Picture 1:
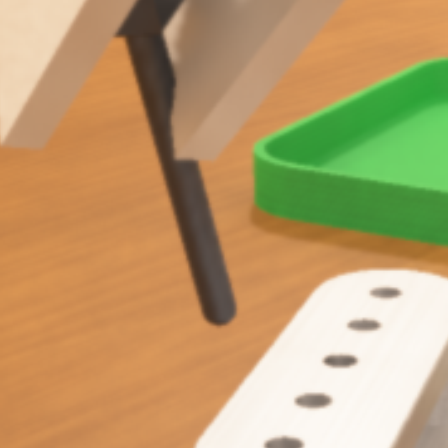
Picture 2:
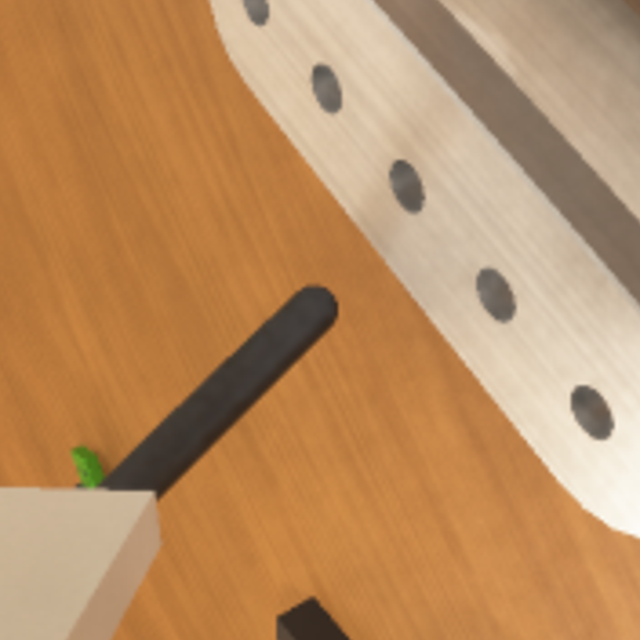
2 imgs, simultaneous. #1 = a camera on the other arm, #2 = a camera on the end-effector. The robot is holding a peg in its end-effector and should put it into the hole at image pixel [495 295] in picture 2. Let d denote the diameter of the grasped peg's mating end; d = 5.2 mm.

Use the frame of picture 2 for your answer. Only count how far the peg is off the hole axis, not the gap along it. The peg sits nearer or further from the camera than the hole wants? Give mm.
Further, 23.8 mm.
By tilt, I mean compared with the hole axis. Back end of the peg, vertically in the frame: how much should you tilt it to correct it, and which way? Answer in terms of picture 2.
18°, up
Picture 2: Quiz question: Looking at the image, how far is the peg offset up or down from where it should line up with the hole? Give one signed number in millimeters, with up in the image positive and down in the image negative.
+6.8 mm
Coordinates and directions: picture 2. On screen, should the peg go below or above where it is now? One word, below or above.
below
